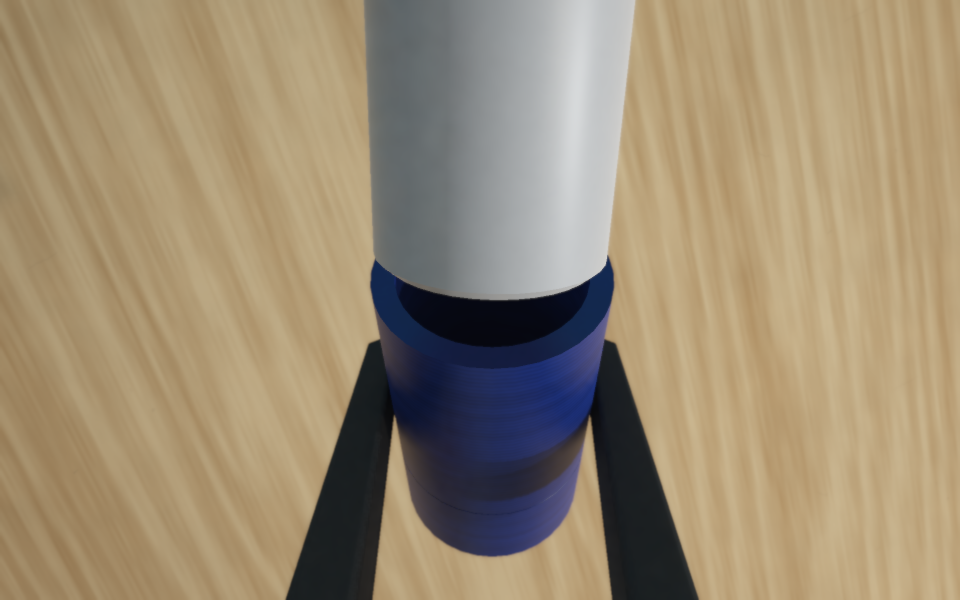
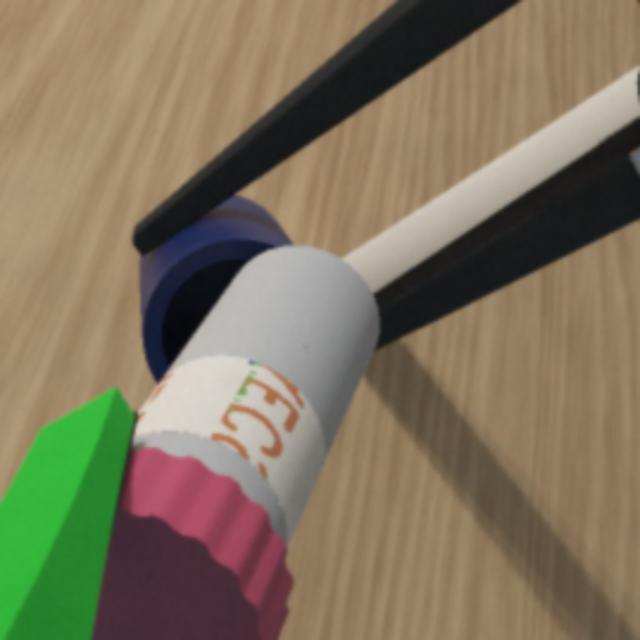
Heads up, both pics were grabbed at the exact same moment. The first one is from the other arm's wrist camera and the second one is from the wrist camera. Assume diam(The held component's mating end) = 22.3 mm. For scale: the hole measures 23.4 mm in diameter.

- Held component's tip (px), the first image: (490, 258)
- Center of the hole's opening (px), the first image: (492, 271)
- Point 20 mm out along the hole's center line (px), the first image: (492, 125)
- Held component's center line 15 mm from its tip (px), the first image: (495, 98)
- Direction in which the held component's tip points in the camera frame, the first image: [-0.03, 0.92, 0.39]
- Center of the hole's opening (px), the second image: (237, 334)
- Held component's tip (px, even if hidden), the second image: (303, 317)
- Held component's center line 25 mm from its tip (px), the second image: (257, 396)
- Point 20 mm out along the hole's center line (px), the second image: (249, 370)
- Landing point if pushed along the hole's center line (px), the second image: (293, 299)
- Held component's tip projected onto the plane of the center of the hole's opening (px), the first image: (490, 334)
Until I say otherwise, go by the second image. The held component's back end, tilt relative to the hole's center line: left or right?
Left
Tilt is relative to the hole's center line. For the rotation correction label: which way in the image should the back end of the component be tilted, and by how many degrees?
Right, 20°
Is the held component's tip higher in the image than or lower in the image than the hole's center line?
Higher
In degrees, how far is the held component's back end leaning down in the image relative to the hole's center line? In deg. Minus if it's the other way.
11
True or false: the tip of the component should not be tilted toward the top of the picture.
True
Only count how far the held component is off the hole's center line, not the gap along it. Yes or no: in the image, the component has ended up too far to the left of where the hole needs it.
No
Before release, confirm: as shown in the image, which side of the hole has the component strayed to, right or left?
Right
